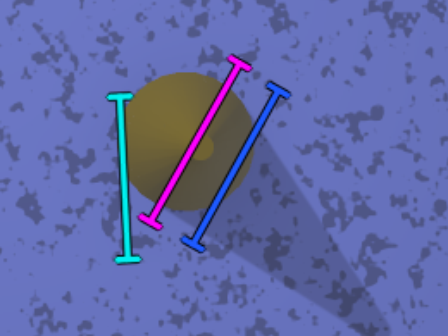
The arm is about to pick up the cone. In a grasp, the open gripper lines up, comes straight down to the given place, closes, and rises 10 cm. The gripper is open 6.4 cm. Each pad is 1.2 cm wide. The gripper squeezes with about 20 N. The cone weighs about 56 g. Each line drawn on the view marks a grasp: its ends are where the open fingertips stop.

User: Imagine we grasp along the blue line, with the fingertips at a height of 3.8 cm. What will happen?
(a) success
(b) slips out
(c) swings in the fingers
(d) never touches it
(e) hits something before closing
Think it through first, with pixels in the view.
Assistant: Open fingertips: (193, 244) and (278, 90)
Way in: clear.
The fingers overlap it by 0.6 cm from their tips.
They meet a corner or a slope.
That's too steep for friction to hold.
Answer: b
